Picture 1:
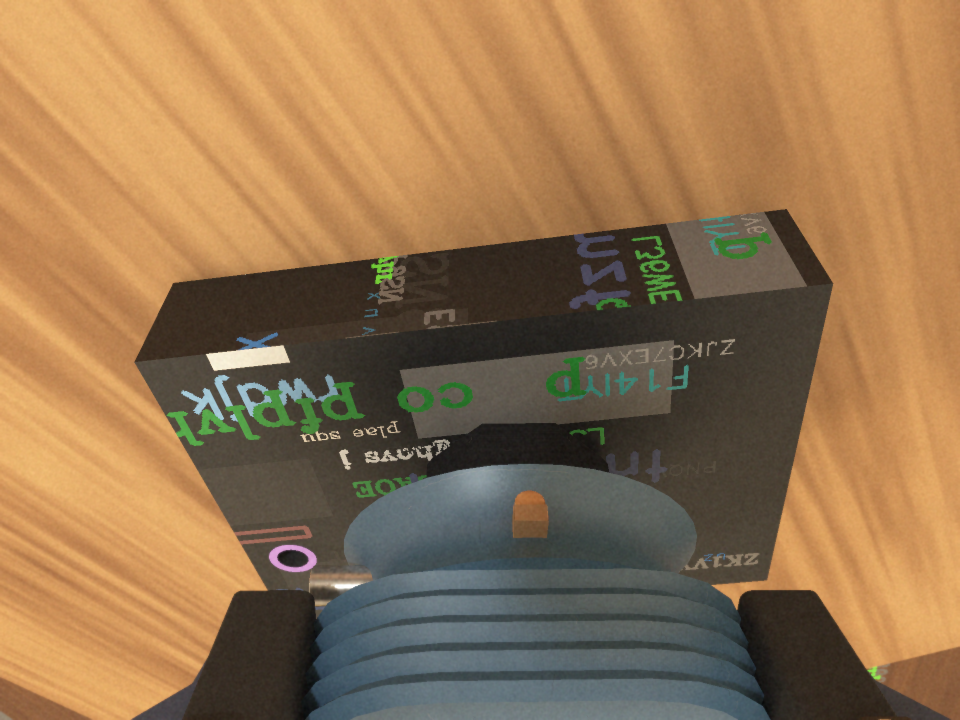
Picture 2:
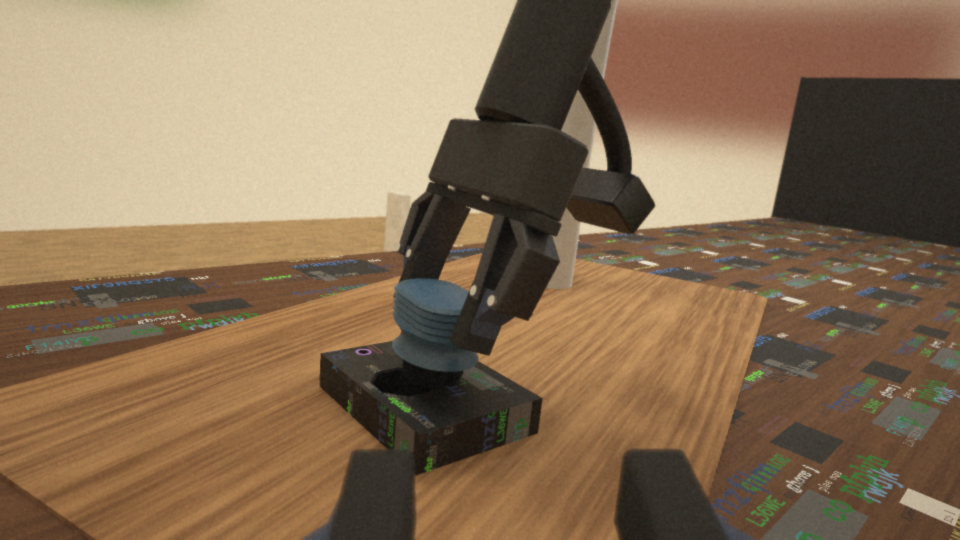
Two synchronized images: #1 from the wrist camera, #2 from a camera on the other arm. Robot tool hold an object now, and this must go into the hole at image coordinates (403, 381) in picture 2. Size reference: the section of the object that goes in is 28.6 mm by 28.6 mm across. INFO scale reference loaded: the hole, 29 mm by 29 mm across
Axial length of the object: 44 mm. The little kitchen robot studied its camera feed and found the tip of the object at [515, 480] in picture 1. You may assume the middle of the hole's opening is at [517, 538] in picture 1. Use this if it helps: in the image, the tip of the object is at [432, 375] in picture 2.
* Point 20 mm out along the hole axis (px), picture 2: [406, 342]
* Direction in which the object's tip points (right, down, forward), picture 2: [-0.10, 0.97, 0.23]
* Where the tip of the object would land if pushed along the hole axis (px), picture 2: [432, 375]
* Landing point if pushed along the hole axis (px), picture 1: [515, 479]
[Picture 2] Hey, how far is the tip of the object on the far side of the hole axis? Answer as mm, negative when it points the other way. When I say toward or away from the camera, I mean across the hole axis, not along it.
+8.3
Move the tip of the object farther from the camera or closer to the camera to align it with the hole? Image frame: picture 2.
Closer
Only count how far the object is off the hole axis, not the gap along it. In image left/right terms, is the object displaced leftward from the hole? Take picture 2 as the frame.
No
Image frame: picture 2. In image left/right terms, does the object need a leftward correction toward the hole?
Yes
